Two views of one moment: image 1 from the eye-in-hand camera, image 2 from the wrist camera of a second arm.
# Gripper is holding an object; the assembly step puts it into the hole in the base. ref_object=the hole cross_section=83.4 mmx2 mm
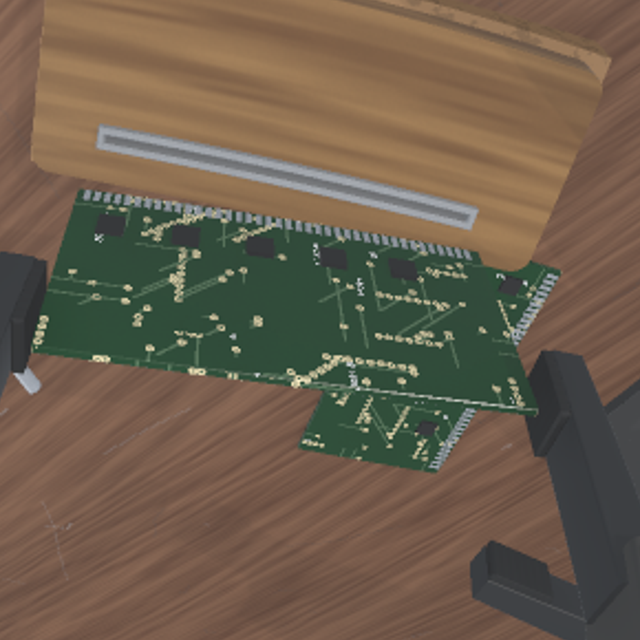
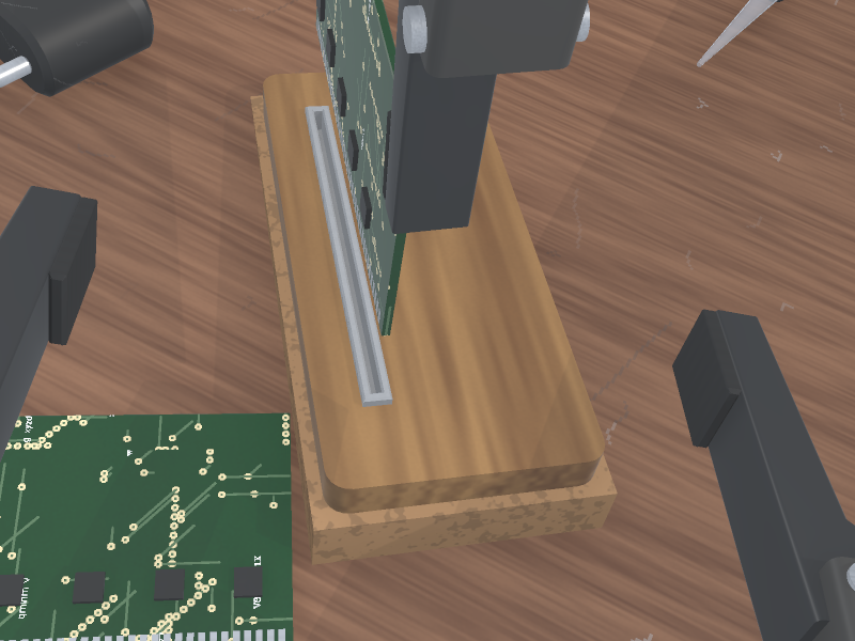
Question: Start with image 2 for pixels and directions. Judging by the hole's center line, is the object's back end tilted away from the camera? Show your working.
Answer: If it were straight, the object would be seen about 49° from end-on
It's seen about 44° from end-on
Its back end leans 49 - 44 = 5° toward the camera, so its leading end points away from the camera
Final answer: no
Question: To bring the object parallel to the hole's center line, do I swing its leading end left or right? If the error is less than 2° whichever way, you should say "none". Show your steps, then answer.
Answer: Leading end at [348, 164]
30 mm back along its center line: [358, 45]
If it were straight, that would be at [357, 35]
The difference has a component of 1.7 px right
At about 5.71 px/mm, that's 1.7 / 5.71 = 0.3 mm
Its back end leans asin(0.3 / 30) = 1° that way, so its leading end points left
Final answer: none
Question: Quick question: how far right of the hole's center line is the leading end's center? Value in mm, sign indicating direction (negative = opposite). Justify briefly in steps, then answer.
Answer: Leading end at [348, 164], hole at [343, 234]
Gap along the axis ≈ 19.7 mm
Pushed straight in, it lands at [343, 234]
Its miss has a component of 0.0 px right
Scale that way ≈ 4.72 px/mm
Offset = 0.0 / 4.72 = 0.0 mm
Final answer: 0.0
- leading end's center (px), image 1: [284, 221]
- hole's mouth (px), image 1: [289, 177]
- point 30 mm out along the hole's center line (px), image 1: [282, 248]
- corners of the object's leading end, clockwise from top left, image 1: [88, 189], [469, 249], [467, 256], [88, 196]
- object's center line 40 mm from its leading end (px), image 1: [295, 350]
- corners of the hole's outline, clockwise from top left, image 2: [314, 114], [323, 113], [380, 384], [370, 385]
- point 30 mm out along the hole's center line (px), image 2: [351, 122]
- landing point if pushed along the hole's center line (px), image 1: [289, 177]
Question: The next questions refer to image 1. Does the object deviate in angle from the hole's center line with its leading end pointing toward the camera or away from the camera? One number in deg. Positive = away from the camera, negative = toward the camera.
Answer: -1
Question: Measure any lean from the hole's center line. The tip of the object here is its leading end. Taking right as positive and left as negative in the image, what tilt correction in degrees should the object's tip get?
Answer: 5°
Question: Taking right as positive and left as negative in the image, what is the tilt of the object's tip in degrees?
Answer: -5°
